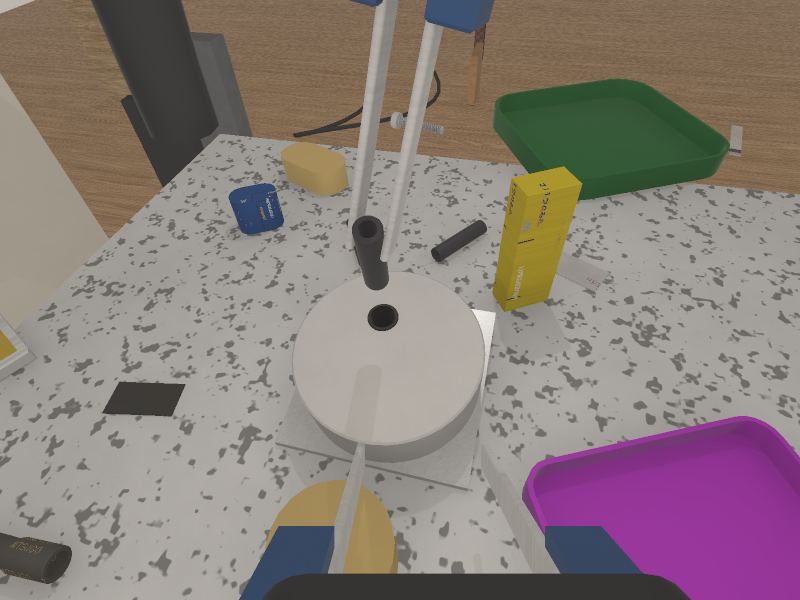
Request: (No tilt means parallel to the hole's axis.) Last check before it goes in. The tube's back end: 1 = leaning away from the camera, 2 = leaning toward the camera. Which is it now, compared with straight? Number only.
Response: 2

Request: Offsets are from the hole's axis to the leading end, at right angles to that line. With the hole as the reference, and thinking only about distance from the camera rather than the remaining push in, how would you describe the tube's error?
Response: Closer to the camera than the target

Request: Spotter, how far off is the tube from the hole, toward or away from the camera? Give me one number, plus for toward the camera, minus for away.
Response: +2.7 mm

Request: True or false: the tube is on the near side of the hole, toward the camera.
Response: True
